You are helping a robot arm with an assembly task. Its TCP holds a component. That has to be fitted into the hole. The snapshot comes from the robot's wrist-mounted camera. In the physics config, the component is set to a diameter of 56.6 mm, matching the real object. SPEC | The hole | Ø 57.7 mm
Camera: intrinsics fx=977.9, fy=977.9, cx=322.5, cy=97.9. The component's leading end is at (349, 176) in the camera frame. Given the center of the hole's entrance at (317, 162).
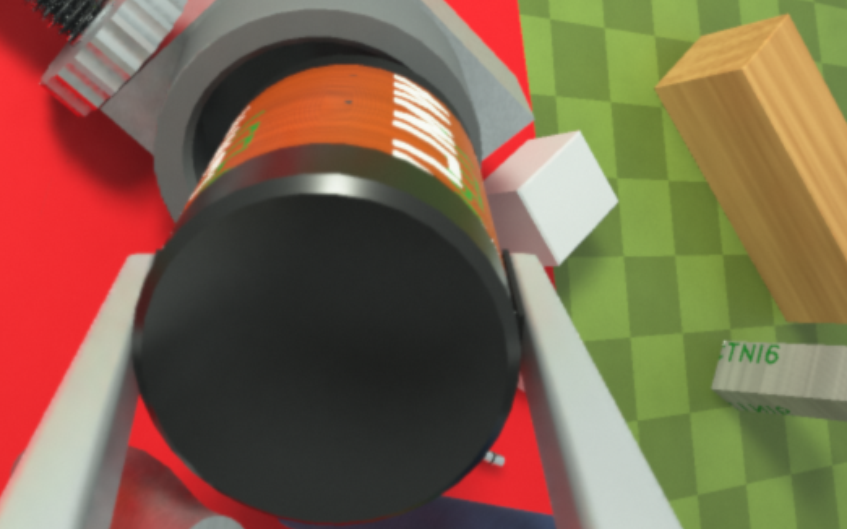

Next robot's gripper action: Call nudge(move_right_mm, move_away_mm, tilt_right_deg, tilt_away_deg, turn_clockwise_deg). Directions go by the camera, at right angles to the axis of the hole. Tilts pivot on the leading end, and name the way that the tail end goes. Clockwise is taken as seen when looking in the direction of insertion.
nudge(-7.1, -0.9, 4, 10, 0)
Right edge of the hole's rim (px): (444, 159)
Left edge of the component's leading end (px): (233, 176)
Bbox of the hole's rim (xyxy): [192, 45, 444, 267]
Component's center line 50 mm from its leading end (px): (335, 271)
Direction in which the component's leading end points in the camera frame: [0.07, -0.26, 0.96]
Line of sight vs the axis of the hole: 29 deg
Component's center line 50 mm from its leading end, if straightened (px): (357, 315)
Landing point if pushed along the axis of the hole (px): (349, 165)
